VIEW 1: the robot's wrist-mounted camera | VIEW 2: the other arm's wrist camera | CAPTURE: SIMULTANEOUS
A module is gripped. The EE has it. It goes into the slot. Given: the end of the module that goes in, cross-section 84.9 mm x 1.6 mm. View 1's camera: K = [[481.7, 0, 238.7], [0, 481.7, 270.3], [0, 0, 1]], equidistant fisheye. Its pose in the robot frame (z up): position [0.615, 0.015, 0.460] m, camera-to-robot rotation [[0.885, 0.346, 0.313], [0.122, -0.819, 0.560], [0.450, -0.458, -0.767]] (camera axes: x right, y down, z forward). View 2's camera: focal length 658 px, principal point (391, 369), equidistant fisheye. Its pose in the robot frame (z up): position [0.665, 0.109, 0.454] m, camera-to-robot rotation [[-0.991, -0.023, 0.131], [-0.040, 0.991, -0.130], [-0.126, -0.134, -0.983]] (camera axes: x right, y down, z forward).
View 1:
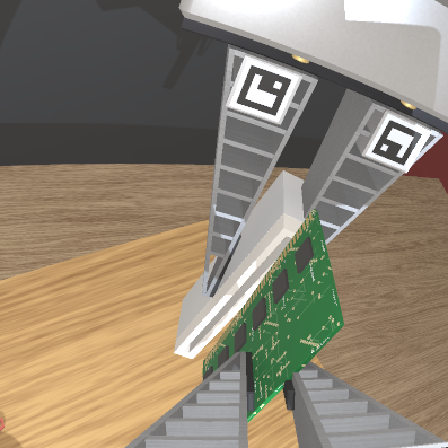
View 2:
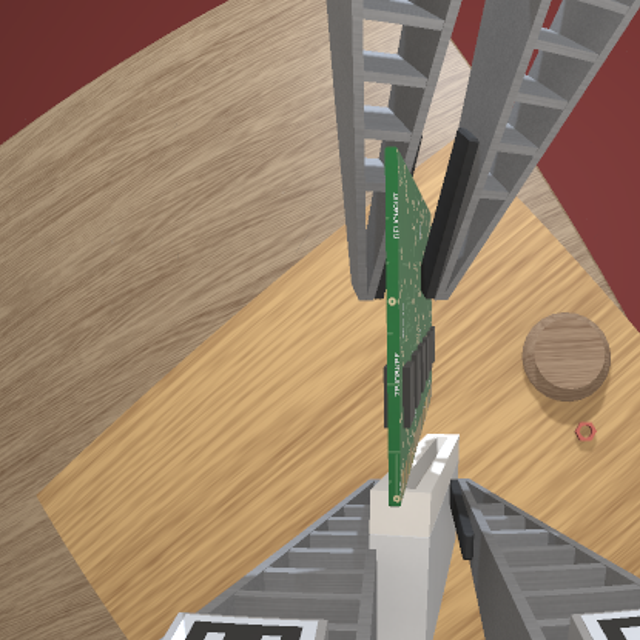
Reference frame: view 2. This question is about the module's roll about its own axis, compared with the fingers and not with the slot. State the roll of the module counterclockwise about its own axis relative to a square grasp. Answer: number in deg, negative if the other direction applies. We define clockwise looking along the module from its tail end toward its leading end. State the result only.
-27.5

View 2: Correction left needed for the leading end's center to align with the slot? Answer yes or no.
No

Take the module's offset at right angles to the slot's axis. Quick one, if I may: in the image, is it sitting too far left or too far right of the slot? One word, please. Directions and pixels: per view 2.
left

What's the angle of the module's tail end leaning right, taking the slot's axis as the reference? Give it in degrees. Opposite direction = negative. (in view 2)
-1.5

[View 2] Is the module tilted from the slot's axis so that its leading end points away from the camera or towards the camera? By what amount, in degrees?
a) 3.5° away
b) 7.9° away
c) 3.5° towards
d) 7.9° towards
b

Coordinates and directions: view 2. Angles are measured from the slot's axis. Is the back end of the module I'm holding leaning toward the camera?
Yes.

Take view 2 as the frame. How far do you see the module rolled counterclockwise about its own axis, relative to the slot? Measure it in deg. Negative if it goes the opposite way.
2.3

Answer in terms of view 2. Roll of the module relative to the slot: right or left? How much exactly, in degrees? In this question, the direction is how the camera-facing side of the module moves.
2.3° right

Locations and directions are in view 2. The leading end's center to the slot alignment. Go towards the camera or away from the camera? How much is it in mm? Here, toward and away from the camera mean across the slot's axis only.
16 mm away

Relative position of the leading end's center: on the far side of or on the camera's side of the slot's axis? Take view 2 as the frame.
Camera's side
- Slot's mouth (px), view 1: (229, 305)
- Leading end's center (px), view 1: (252, 296)
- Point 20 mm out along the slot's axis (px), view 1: (225, 349)
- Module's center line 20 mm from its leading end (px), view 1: (254, 339)
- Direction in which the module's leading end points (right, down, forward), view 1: [-0.02, -0.67, 0.74]
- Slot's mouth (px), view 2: (428, 453)
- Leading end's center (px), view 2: (417, 434)
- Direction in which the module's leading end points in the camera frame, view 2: [0.01, 0.99, 0.14]
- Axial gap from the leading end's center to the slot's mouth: 6 mm
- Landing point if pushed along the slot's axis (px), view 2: (416, 464)
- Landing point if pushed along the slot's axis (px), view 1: (252, 283)

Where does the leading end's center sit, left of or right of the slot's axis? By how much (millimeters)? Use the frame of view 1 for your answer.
8 mm right
